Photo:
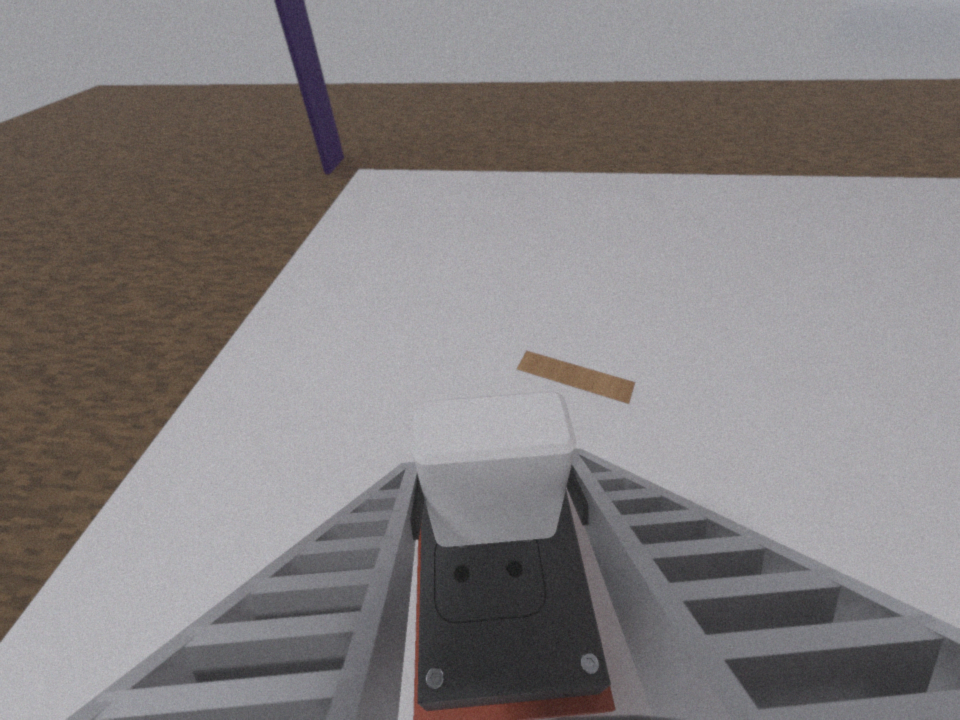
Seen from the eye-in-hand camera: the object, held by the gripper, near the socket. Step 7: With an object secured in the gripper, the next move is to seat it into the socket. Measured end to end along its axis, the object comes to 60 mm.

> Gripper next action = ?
Move the object 2.5 mm left and 0.9 mm farther from the camera. Then slide it straight in.
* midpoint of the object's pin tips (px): [494, 538]
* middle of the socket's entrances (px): [488, 570]
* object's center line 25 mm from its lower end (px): [493, 500]
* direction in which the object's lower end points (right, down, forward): [0.03, 0.69, 0.72]
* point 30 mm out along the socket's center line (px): [486, 537]
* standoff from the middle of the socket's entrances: 31.3 mm
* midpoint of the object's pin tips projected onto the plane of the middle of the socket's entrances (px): [495, 573]
